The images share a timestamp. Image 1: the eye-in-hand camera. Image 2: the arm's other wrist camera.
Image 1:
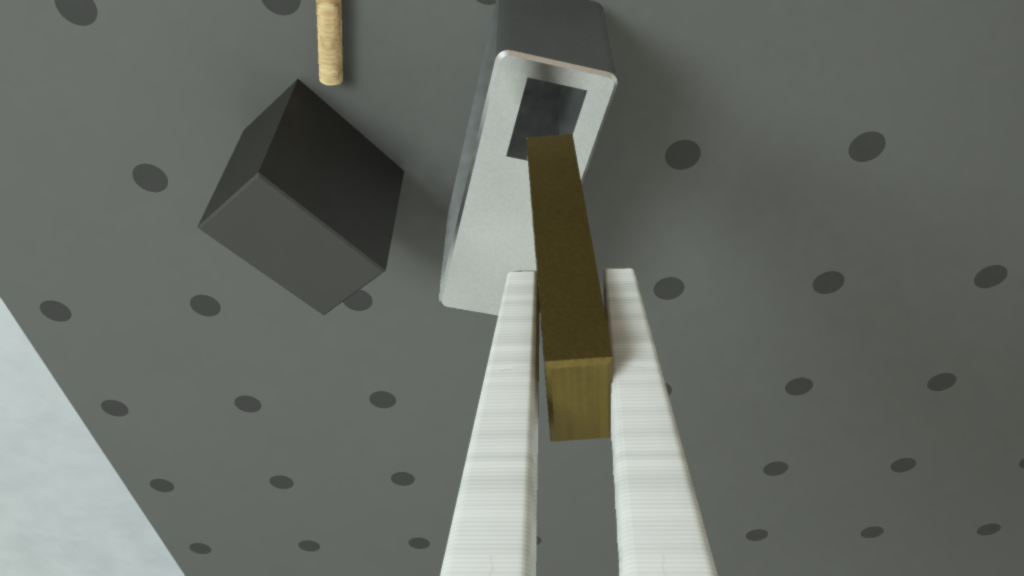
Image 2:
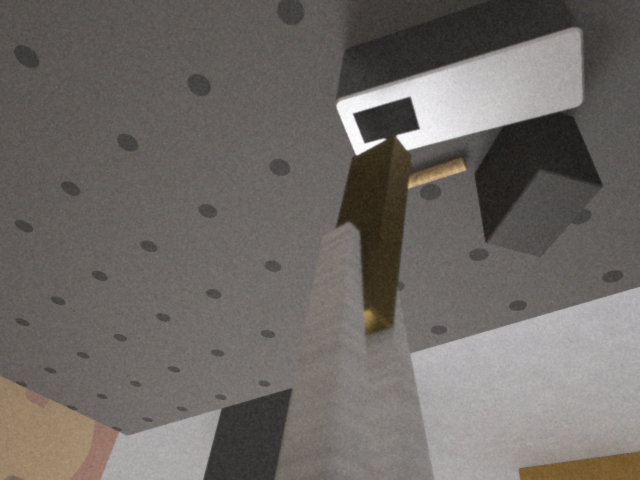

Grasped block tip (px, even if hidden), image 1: (550, 169)
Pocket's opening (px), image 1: (545, 124)
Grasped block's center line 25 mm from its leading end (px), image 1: (559, 234)
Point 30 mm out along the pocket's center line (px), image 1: (549, 198)
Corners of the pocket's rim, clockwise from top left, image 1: (527, 77), (587, 90), (561, 167), (505, 156)
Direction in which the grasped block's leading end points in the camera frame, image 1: [-0.03, -0.62, 0.78]
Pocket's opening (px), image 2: (386, 121)
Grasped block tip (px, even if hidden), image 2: (381, 154)
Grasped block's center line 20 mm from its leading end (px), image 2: (375, 193)
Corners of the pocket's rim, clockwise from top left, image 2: (351, 113), (410, 95), (420, 129), (364, 144)
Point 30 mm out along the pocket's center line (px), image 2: (384, 172)
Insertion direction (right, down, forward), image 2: [0.11, -0.73, 0.68]
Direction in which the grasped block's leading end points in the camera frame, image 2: [0.18, -0.73, 0.66]
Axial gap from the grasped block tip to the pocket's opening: 20.6 mm
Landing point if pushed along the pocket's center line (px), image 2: (383, 121)
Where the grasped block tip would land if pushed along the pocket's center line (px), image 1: (548, 120)
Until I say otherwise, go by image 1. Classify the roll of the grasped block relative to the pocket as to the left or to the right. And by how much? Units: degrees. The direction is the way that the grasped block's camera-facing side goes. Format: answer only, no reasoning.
17.5° left
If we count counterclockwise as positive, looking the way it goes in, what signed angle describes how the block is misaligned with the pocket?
17.5°
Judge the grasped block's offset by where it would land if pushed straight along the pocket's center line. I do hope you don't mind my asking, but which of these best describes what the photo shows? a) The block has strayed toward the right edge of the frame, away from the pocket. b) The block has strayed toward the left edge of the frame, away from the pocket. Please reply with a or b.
a
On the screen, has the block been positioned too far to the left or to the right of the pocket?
It has been positioned too far to the right.
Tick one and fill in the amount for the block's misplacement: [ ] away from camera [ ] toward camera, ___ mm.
Toward camera, 0.9 mm
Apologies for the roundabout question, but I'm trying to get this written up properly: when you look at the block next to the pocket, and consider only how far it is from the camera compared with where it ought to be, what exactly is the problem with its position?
It's too close to the camera
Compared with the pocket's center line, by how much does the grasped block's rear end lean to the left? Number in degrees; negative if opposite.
-2.1
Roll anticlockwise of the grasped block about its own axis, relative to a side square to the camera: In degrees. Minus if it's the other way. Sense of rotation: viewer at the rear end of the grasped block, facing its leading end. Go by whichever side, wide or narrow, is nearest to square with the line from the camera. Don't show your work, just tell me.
-3.7
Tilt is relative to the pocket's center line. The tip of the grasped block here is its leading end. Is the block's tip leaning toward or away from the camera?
It's leaning away from the camera.
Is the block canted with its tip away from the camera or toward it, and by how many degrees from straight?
Tip away from the camera, 3.9°
